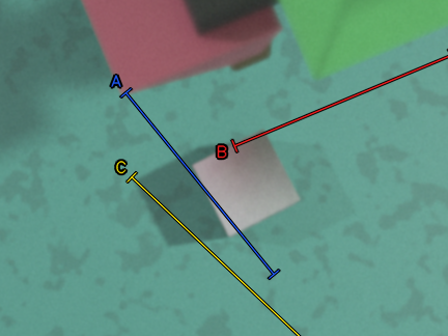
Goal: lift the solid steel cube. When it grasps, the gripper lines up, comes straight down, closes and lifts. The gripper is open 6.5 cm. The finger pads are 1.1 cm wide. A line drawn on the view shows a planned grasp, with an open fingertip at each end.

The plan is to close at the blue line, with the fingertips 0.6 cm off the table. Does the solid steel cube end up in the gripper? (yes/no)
yes
